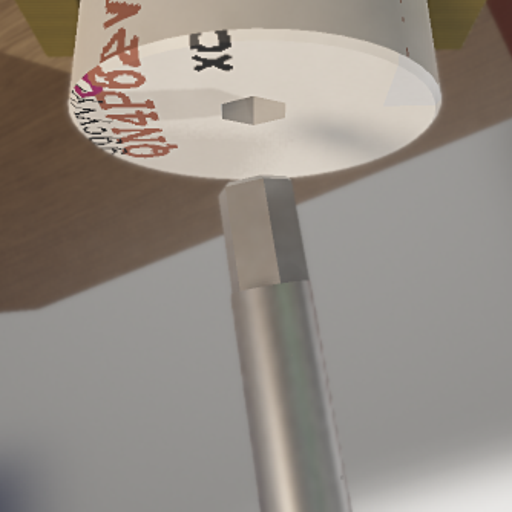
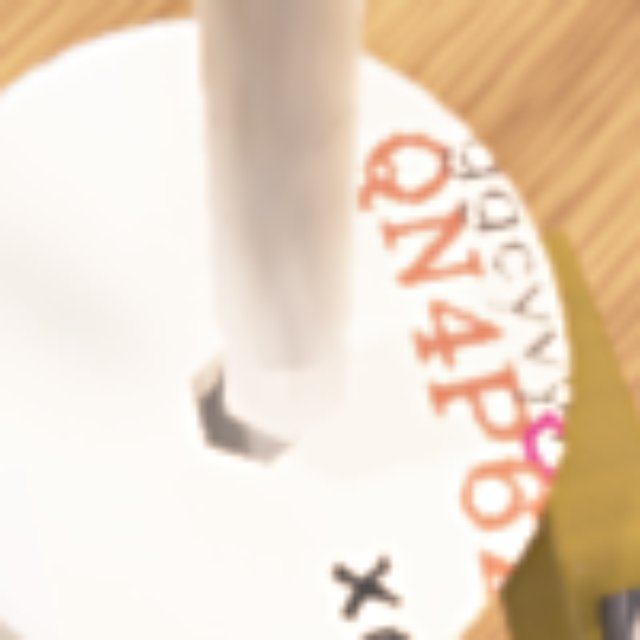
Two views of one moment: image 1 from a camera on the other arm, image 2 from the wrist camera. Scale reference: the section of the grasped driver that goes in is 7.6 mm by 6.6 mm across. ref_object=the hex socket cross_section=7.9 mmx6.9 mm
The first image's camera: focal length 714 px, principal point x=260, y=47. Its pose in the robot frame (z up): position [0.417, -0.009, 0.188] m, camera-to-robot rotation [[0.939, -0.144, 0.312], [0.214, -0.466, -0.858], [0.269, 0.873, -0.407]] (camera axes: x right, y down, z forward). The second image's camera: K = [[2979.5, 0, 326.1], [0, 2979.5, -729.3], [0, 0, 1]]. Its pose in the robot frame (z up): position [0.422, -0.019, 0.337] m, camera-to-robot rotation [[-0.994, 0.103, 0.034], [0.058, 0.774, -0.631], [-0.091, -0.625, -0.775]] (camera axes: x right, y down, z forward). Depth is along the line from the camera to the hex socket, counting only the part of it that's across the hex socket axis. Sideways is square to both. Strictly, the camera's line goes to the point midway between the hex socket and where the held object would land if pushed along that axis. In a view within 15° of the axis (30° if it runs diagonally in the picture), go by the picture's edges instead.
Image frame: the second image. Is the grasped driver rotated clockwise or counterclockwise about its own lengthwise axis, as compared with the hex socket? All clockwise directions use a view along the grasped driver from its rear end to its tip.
clockwise
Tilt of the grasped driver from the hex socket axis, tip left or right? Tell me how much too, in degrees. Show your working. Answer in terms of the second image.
Tip at x=284, y=378
30 mm back along its center line: x=281, y=125
If it were straight, that would be at x=381, y=160
The difference has a component of 106.1 px left
At about 20.95 px/mm, that's 106.1 / 20.95 = 5.1 mm
Its rear end leans asin(5.1 / 30) = 10° that way, so its tip points right
Answer: right, 10°
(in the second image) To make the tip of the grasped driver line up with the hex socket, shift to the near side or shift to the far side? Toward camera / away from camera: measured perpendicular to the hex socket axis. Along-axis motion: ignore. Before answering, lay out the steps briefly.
The second image: tip at x=284, y=378, hex socket at x=252, y=399
The first image: tip at x=253, y=183, hex socket at x=253, y=111
Let g be the gap along the axis, d the offset away from the second image's camera, and s the offset to the right in the second image
s ≈ 1.2 mm
In the second image it looks 1.7 mm out along the axis: 0.35 g + 0.94 d - 0.01 s = 1.7
In the first image it looks 7.1 mm out along the axis: 0.92 g + 0.31 d - 0.24 s = 7.1
Solving: g = 8.5 mm, d = -1.3 mm
Answer: far side
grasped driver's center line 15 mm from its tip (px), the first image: x=279, y=345
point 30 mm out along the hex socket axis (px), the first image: x=258, y=430
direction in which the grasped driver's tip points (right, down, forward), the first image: [-0.16, -0.91, 0.38]
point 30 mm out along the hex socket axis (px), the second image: x=340, y=195
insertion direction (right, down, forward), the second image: [-0.17, 0.63, 0.76]
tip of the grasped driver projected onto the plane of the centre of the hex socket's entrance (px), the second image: x=261, y=429
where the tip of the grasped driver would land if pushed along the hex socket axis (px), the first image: x=252, y=104
